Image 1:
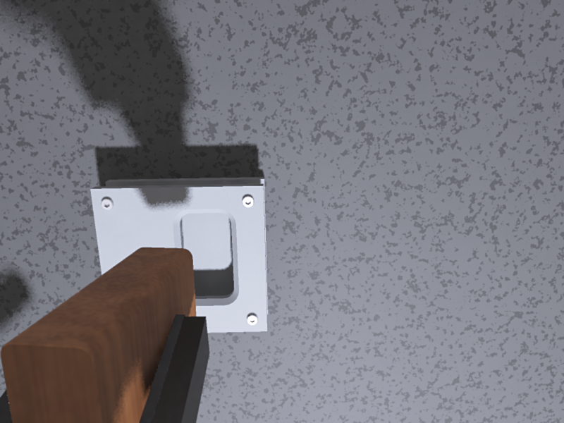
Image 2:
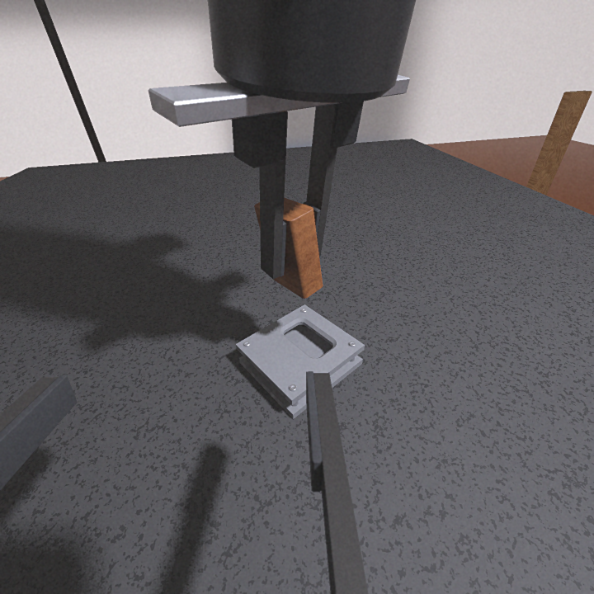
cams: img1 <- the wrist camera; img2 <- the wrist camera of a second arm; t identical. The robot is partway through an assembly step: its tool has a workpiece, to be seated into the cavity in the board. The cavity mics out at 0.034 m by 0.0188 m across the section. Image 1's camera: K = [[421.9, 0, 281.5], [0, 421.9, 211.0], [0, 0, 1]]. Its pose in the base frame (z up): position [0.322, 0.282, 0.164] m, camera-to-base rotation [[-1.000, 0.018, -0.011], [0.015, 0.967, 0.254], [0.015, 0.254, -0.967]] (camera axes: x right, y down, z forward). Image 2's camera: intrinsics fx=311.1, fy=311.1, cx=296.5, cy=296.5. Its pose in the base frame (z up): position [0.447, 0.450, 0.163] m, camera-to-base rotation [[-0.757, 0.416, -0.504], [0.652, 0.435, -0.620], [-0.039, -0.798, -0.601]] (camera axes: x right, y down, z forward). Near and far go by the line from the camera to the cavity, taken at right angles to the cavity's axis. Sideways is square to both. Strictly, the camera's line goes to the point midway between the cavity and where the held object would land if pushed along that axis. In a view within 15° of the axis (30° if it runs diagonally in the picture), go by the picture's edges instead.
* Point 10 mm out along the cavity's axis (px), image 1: [202, 269]
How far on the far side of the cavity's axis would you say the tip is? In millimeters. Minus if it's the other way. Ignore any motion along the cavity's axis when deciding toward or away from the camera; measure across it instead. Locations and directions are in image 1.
-2.5
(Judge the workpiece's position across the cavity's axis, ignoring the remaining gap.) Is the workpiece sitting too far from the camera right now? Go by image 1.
No
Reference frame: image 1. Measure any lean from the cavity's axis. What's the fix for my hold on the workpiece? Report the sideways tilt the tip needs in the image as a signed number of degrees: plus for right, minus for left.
-7°
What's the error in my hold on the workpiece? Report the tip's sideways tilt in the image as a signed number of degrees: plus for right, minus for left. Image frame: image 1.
7°
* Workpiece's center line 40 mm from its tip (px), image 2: [284, 219]
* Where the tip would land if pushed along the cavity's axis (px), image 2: [299, 335]
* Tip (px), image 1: [167, 302]
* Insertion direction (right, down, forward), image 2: [0.04, 0.80, 0.60]
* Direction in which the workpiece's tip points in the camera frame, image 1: [0.11, -0.23, 0.97]
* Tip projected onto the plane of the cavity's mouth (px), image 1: [196, 247]
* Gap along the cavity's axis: 43.3 mm
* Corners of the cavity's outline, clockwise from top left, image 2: [280, 330], [301, 318], [336, 343], [314, 358]
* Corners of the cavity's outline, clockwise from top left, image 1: [177, 214], [230, 214], [234, 300], [184, 301]
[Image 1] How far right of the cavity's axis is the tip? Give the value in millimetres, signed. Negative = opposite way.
-5.0
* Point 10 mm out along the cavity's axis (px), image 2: [307, 325]
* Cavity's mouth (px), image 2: [307, 336]
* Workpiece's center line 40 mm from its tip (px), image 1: [82, 402]
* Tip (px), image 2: [296, 282]
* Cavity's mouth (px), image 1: [206, 258]
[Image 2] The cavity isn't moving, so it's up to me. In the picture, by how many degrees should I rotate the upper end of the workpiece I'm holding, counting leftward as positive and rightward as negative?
-6°
